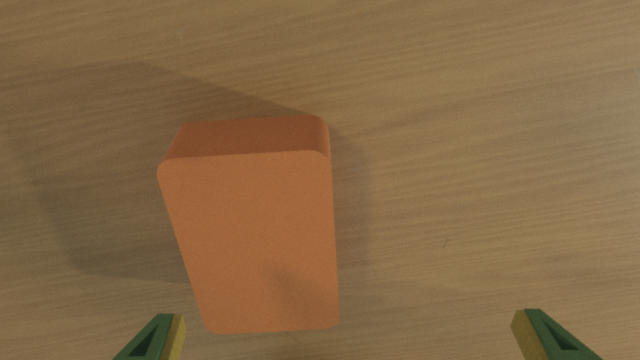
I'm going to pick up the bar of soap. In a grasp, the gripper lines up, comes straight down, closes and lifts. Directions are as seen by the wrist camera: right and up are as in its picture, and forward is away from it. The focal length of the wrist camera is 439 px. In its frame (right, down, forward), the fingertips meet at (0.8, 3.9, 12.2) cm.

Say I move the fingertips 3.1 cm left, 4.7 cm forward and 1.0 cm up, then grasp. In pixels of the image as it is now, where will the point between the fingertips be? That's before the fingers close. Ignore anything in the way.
(260, 254)

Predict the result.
It's held firmly, and lifts cleanly.

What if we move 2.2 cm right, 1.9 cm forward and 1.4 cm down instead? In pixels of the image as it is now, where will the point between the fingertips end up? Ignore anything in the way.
(413, 345)

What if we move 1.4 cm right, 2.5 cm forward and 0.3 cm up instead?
(387, 285)

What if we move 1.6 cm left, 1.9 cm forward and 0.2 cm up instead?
(295, 294)
